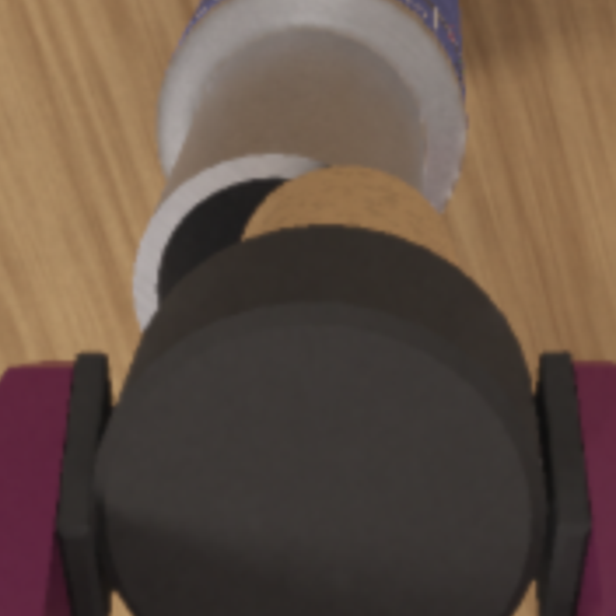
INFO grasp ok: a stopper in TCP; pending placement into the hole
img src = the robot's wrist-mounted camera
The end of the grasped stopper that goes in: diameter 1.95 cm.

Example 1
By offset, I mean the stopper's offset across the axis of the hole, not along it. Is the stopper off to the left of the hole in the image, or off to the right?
It's off to the right.

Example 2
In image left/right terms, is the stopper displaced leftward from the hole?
No

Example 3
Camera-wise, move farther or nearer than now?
Farther
